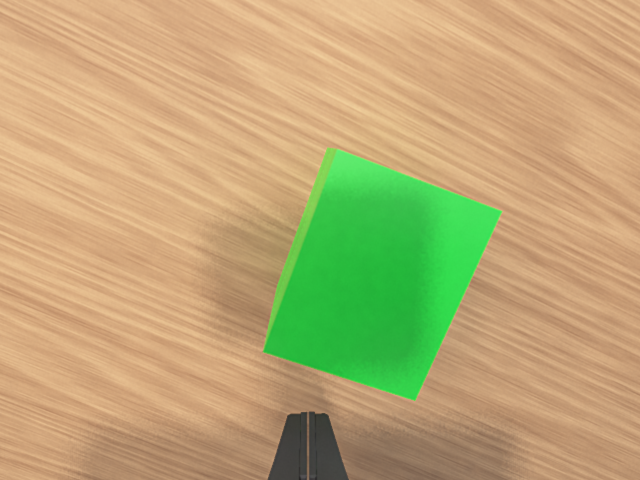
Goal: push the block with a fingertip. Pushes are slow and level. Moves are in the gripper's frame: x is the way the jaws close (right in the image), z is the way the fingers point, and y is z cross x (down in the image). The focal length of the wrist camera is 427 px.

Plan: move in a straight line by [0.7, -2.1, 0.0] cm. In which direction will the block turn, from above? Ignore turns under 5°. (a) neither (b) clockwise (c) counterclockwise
a

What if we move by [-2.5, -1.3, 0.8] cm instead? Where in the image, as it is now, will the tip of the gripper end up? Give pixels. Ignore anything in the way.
[199, 353]

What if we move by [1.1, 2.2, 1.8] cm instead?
[349, 454]

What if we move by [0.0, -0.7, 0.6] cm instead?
[307, 381]

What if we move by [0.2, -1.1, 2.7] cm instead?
[316, 328]
